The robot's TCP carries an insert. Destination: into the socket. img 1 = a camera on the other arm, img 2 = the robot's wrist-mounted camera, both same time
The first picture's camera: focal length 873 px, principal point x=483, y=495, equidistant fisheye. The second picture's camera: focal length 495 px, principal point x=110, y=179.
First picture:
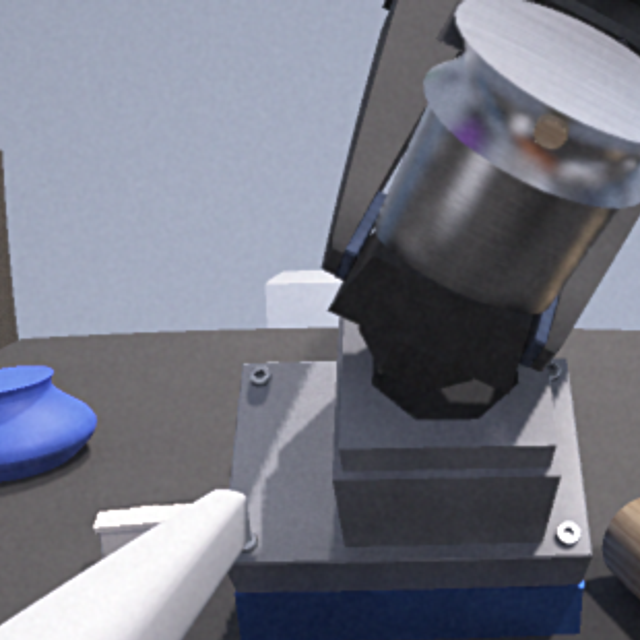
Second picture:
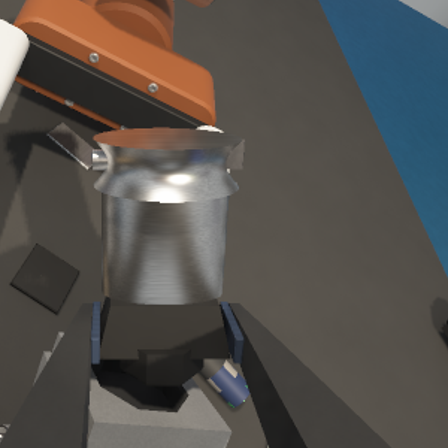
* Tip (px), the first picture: x=420, y=340
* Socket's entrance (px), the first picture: x=444, y=359
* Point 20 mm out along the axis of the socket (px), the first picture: x=447, y=296
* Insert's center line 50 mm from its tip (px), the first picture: x=524, y=157
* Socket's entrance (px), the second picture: x=138, y=377
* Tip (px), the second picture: x=160, y=360
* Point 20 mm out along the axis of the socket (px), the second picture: x=159, y=319
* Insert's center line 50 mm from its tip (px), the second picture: x=164, y=206
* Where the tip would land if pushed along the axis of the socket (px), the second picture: x=152, y=379
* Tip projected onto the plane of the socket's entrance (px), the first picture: x=420, y=360
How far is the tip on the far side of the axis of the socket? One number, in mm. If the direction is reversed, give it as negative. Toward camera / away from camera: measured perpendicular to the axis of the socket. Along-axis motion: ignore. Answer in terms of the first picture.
-0.3
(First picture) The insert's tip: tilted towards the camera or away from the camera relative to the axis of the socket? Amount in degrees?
Towards, 1°
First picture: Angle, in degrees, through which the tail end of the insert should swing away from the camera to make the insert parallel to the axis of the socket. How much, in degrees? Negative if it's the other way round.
-1
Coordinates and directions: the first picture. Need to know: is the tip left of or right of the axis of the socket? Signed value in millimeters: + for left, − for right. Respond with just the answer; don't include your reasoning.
5.1
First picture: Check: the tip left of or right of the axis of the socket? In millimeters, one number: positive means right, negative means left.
-5.1
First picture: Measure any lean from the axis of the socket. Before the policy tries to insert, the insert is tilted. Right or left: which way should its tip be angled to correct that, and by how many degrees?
Right, 19 degrees
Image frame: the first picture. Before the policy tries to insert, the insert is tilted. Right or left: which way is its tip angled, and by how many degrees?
Left, 19 degrees
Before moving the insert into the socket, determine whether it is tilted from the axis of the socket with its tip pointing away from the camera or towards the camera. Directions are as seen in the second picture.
Away
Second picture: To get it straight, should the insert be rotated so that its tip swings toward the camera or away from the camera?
Toward the camera
